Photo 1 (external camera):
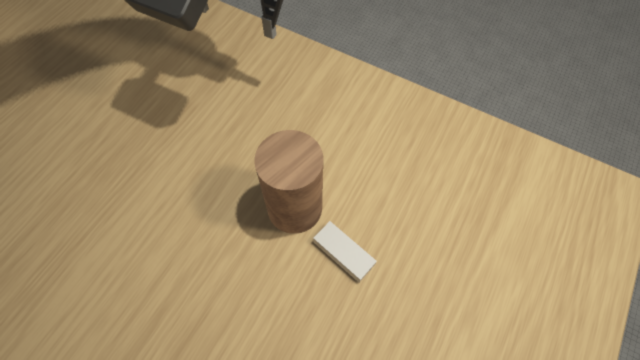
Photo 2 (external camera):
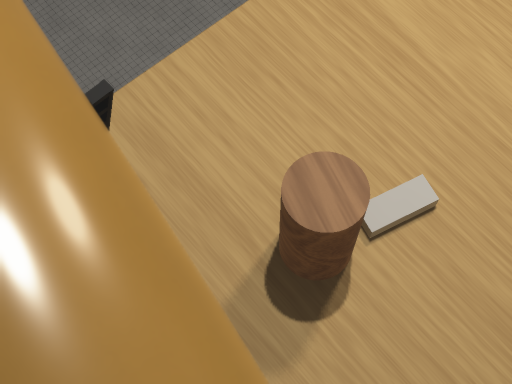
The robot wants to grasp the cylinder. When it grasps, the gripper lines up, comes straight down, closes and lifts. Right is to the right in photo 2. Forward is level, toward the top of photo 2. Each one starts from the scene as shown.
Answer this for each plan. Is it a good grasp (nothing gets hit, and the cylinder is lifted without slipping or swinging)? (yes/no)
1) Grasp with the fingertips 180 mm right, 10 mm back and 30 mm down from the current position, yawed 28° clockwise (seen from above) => yes
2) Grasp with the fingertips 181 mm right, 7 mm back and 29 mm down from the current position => yes
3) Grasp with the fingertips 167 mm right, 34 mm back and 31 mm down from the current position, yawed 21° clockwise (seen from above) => no
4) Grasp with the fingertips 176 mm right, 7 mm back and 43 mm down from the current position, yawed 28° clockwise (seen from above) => yes
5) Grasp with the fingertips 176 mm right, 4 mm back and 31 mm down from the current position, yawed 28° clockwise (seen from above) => yes
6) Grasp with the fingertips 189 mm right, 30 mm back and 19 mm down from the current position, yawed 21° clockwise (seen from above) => no
